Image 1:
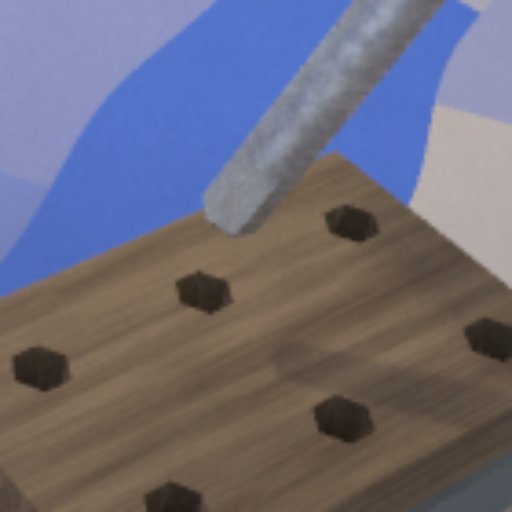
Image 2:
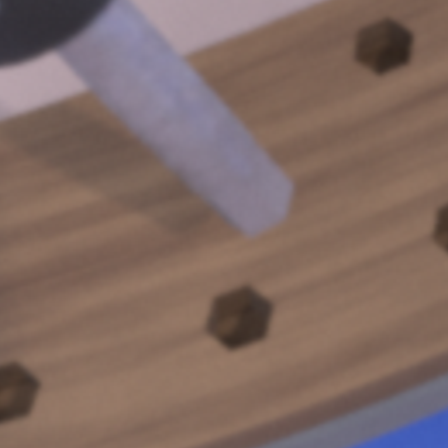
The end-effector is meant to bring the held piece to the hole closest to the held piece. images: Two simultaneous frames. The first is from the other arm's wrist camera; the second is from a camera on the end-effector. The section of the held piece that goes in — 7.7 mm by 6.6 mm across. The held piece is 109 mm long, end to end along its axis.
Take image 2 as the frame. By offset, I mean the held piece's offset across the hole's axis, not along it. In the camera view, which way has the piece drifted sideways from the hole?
To the right
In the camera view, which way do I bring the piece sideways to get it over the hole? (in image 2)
To the left
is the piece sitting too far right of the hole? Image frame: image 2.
yes
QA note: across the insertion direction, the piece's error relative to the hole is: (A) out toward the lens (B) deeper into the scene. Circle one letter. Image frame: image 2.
B
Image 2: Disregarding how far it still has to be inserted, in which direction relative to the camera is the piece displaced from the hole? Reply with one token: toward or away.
away
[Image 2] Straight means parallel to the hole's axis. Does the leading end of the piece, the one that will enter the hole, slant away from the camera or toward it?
toward
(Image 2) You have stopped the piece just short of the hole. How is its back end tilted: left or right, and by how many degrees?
Left, 19°
